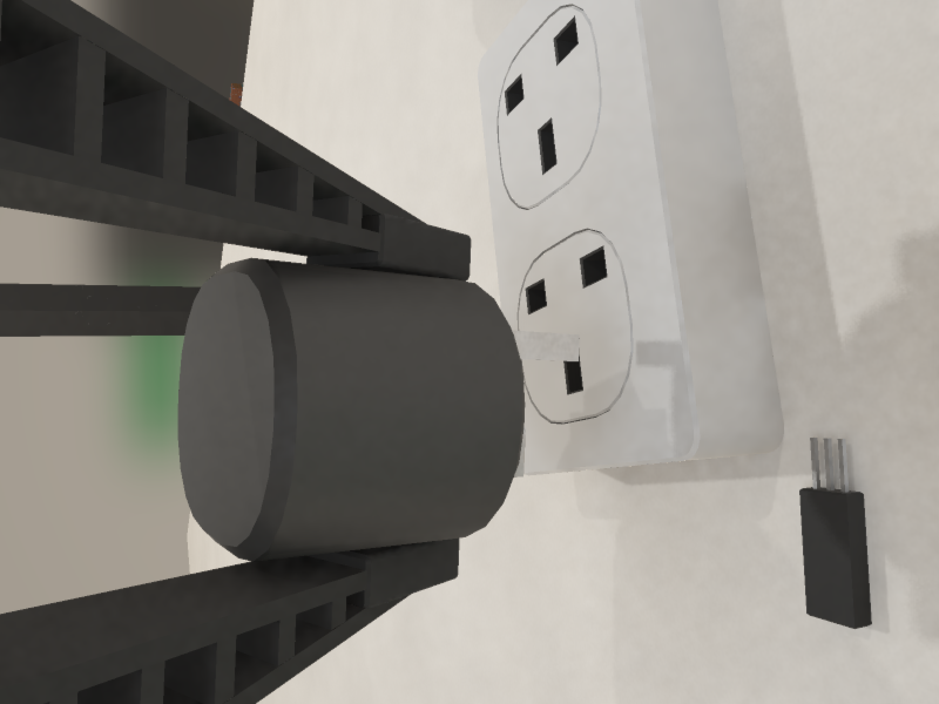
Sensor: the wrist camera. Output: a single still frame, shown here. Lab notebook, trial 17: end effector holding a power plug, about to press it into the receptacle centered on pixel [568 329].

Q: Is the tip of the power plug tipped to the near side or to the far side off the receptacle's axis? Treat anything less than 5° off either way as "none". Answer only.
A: far side
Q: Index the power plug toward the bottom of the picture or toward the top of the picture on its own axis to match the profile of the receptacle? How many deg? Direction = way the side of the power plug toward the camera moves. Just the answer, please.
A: up, 11°
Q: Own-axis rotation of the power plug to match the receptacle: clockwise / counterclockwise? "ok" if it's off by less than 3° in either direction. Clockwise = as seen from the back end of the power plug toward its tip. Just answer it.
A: counterclockwise
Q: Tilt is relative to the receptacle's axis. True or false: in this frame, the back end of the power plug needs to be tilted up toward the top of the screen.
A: False
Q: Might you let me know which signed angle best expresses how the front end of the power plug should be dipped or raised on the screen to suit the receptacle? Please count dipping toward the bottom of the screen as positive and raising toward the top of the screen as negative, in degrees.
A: -3°
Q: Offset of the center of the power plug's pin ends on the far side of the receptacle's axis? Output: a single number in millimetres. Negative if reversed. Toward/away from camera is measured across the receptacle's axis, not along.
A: -17.8
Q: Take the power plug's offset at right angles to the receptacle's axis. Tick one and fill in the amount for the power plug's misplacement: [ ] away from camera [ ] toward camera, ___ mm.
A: Toward camera, 17.8 mm
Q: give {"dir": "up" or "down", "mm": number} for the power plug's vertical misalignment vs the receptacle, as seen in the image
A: {"dir": "down", "mm": 13.2}
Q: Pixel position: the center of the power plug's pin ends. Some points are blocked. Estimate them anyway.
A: x=520, y=405
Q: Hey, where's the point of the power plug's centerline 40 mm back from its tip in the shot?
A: x=288, y=405
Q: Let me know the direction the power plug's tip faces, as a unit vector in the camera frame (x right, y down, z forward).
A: [0.83, 0.04, 0.56]
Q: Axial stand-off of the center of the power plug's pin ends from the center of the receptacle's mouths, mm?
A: 20.5 mm
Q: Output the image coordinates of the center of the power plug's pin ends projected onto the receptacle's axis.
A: x=473, y=330
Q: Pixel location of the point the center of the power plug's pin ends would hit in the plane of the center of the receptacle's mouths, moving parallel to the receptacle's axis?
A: x=623, y=399
